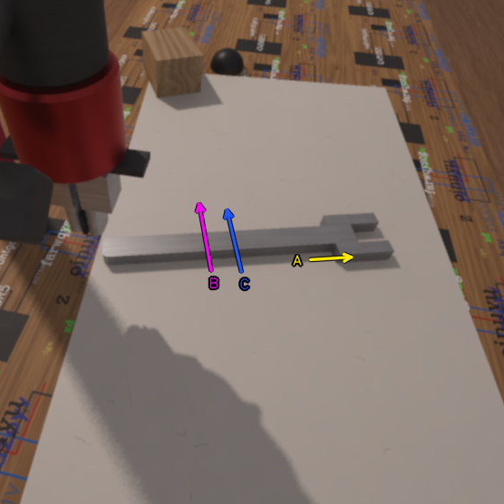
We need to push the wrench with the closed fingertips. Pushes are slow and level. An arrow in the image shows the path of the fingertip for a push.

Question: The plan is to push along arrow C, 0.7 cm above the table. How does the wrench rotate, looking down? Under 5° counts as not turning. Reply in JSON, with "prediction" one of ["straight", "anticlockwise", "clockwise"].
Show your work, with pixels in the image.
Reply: The push goes from (241, 271) to (226, 210).
In the image, it goes mostly up.
The center of mass is at (257, 242).
The push's line passes left of the center of mass.
Pushing up, left of the center of mass, turns it clockwise.
Answer: {"prediction": "clockwise"}
